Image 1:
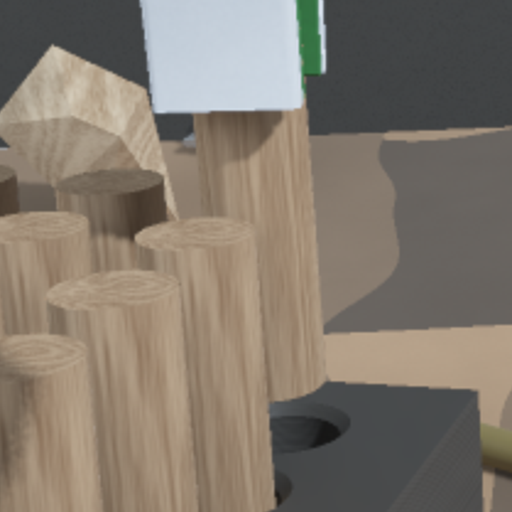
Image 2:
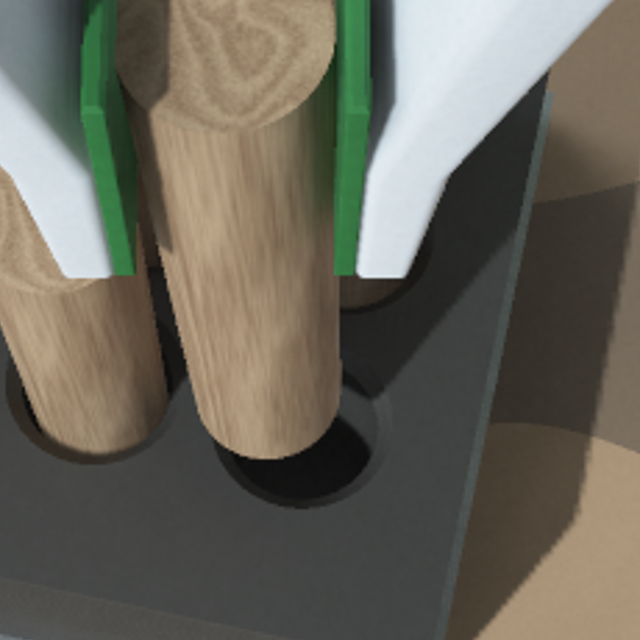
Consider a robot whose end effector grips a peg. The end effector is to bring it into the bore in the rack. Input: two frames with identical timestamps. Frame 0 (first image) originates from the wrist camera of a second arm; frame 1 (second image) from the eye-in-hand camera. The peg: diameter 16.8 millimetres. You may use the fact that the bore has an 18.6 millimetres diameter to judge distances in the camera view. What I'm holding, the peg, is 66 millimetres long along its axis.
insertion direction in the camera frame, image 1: [0.03, 0.96, 0.26]

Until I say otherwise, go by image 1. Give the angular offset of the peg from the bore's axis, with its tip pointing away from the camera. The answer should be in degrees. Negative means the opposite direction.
+2

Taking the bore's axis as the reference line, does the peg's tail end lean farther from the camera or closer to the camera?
closer
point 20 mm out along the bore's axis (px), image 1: x=272, y=307
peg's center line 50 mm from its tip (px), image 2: x=237, y=152
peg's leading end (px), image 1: x=272, y=380
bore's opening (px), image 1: x=280, y=427
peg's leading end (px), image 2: x=267, y=390
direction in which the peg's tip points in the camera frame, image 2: [0.04, 0.23, 0.97]
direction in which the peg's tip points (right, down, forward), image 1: [0.03, 0.95, 0.30]
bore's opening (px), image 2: x=301, y=422
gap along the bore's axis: 9.4 mm
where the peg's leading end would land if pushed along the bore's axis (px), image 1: x=276, y=437
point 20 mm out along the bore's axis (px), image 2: x=304, y=352
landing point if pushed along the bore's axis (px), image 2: x=268, y=421

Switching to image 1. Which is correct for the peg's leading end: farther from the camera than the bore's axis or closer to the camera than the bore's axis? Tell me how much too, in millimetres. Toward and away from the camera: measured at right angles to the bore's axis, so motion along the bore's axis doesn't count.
closer, 4.0 mm

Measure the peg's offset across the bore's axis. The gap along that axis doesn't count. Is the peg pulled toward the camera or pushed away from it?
pulled
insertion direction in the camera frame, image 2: [0.00, 0.23, 0.97]
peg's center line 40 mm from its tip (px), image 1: x=251, y=131
